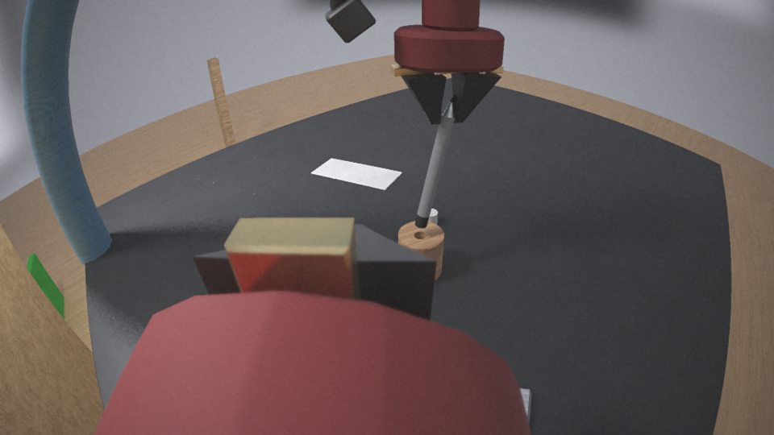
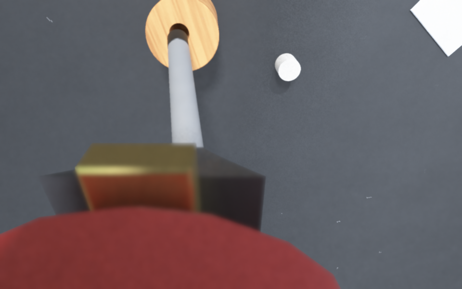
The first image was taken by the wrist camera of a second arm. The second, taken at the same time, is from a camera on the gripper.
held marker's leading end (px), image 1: (420, 226)
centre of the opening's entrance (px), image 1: (420, 235)
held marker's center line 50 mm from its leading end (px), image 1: (433, 173)
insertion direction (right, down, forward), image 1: [0.03, 0.81, 0.59]
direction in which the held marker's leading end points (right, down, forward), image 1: [-0.19, 0.88, 0.44]
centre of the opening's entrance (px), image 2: (179, 33)
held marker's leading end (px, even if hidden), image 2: (177, 38)
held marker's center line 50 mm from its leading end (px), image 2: (183, 95)
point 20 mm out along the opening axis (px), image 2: (175, 42)
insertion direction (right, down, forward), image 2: [-0.05, -0.56, 0.83]
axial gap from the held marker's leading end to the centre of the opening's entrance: 10.6 mm
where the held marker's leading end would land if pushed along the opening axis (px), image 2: (179, 33)
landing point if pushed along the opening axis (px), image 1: (420, 235)
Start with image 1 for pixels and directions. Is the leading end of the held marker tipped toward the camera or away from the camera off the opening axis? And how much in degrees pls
toward, 11°
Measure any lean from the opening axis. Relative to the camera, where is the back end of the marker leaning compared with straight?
Away from the camera
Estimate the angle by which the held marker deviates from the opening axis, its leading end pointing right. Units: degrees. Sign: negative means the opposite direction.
-12
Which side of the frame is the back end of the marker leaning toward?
Right
